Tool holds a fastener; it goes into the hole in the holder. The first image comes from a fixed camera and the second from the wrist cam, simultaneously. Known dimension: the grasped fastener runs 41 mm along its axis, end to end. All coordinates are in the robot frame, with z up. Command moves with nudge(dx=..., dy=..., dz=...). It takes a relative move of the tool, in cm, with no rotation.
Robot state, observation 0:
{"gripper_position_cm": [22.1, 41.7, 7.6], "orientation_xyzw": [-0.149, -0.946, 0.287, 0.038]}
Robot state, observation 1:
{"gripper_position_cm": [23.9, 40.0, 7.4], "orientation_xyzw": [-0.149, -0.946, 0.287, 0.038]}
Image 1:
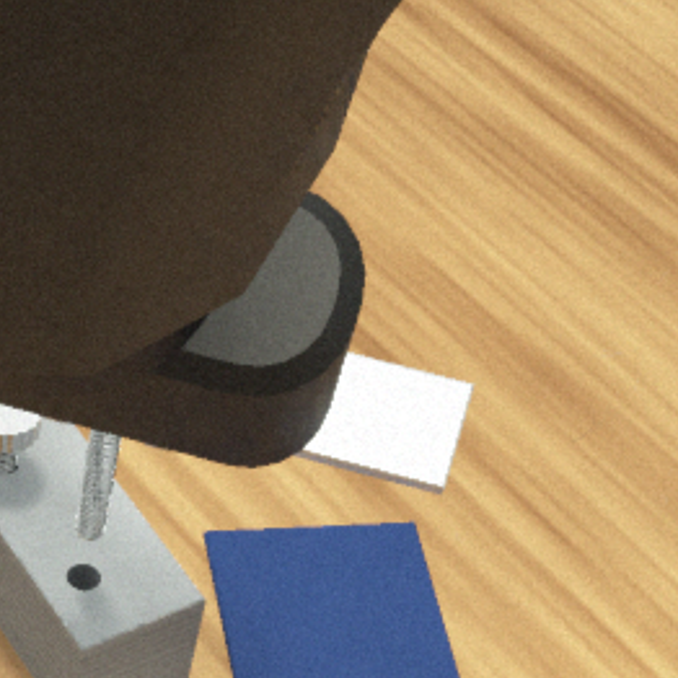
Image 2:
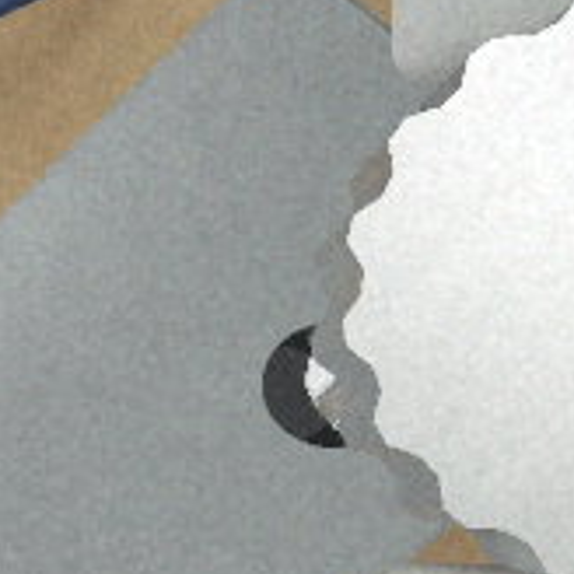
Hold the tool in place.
nudge(dx=0.0, dy=0.0, dz=0.0)
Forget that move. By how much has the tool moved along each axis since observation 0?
[1.8, -1.7, -0.2]
